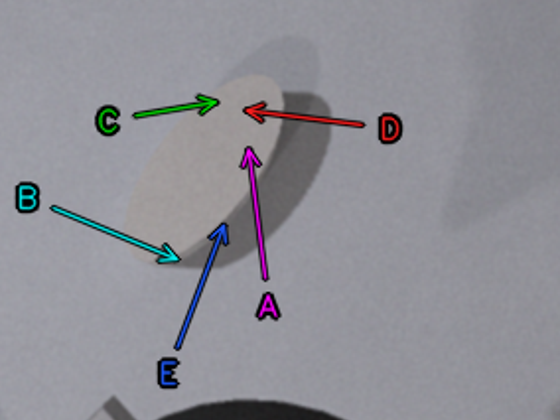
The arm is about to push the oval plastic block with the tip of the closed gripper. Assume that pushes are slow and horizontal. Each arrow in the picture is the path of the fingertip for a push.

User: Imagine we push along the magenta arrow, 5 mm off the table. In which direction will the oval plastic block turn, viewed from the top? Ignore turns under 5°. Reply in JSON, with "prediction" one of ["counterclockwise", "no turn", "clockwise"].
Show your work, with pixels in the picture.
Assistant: The push goes from (265, 278) to (248, 150).
In the picture, it goes mostly up.
The center of mass is at (206, 170).
The push's line passes right of the center of mass.
Pushing up, right of the center of mass, turns it counterclockwise.
Answer: {"prediction": "counterclockwise"}
